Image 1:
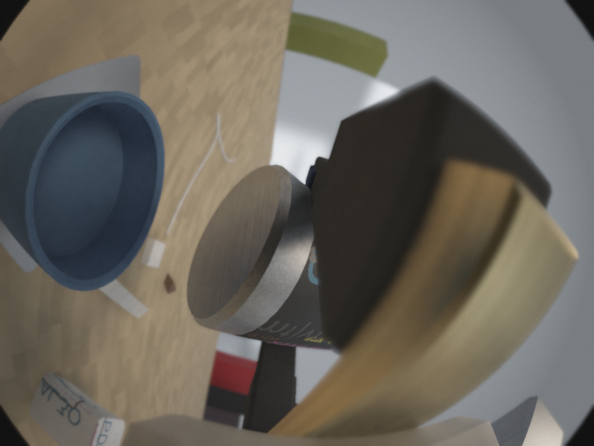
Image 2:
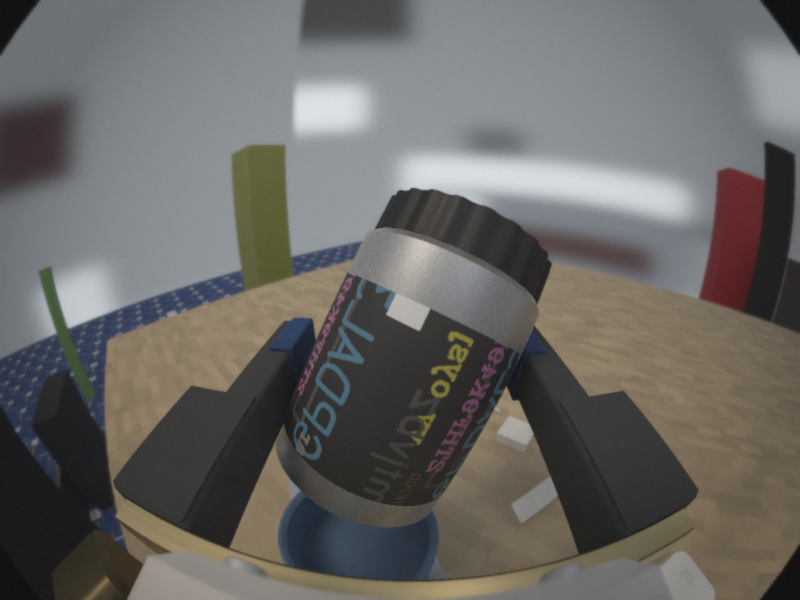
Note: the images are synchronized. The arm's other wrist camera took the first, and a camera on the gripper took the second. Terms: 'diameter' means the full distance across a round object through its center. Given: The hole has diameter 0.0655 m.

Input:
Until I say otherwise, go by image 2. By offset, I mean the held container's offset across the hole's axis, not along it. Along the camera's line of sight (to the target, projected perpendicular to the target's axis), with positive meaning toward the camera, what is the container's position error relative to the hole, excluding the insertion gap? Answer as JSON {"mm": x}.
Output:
{"mm": -4.1}
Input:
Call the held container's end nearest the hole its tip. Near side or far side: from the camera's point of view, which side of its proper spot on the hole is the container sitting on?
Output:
Far side
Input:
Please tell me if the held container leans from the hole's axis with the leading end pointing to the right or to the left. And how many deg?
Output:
Left, 31.1°
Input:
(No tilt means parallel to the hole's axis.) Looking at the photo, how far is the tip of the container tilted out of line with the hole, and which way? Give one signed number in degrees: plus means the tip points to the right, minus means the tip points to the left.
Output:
-31.1°
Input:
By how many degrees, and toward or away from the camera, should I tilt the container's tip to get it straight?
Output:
14.3 degrees, away from the camera.
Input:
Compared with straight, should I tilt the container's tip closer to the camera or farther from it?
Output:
Farther from the camera.
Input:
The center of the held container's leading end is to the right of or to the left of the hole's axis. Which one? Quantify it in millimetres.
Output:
Right, 5.5 mm
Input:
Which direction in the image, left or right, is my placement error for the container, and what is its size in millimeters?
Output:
Right, 5.5 mm
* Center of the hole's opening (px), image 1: [111, 195]
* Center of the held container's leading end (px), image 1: [223, 236]
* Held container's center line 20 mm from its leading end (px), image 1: [269, 260]
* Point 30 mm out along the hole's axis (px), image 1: [174, 218]
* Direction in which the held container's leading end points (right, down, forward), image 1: [-0.69, -0.47, -0.55]
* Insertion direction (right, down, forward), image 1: [-0.96, -0.28, -0.08]
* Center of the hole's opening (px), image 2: [356, 531]
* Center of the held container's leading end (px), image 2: [355, 468]
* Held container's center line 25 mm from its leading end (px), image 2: [386, 411]
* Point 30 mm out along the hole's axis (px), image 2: [347, 501]
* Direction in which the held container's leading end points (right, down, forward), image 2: [-0.43, 0.90, -0.02]
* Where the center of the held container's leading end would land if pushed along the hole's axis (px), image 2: [366, 521]
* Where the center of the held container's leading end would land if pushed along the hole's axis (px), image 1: [121, 201]
